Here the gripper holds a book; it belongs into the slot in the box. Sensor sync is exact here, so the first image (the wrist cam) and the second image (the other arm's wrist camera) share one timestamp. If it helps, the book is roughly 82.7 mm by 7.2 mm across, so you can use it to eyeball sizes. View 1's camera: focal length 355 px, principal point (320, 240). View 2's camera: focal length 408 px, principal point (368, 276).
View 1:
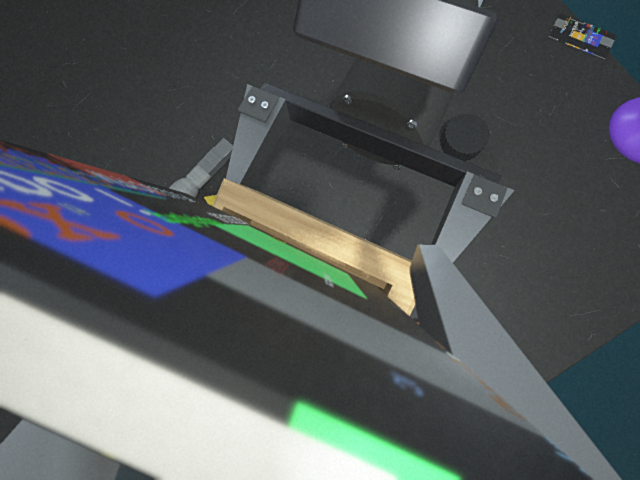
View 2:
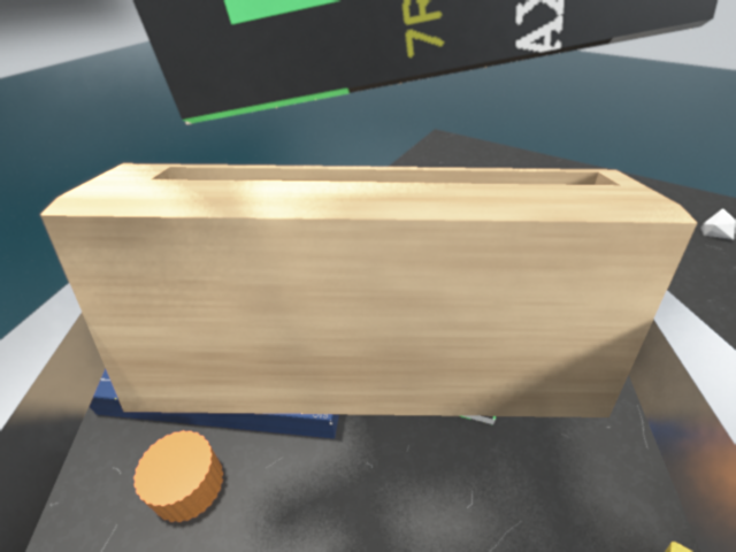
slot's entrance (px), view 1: (300, 252)
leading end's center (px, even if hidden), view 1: (277, 247)
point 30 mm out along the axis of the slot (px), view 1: (282, 256)
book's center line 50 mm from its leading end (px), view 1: (259, 257)
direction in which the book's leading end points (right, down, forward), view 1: [-0.02, -0.03, 1.00]
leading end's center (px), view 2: (424, 76)
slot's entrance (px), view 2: (384, 175)
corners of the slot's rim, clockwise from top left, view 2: (149, 179), (169, 166), (598, 172), (621, 185)
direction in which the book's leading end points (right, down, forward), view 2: [0.18, 0.82, 0.55]
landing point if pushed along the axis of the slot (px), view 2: (417, 176)
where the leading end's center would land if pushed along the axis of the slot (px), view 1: (288, 246)
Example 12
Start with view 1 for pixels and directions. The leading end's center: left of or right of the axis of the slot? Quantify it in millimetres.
left, 6 mm
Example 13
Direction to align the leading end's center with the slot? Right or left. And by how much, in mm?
right, 6 mm
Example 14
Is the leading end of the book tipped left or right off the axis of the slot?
left
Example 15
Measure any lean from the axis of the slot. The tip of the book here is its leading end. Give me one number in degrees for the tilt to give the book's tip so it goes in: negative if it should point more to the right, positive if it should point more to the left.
-11°
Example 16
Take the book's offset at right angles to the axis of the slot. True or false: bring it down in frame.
True
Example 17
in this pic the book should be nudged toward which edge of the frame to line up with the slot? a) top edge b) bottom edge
b
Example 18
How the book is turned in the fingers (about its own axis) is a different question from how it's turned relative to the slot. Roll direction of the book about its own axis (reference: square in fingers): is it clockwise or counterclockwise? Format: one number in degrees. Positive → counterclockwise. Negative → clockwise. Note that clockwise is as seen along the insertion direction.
-25
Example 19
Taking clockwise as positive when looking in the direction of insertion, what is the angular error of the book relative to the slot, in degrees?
2°
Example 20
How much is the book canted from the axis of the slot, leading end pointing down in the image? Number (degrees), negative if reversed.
-1
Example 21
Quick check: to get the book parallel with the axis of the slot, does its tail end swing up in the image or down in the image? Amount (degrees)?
up, 1 degree
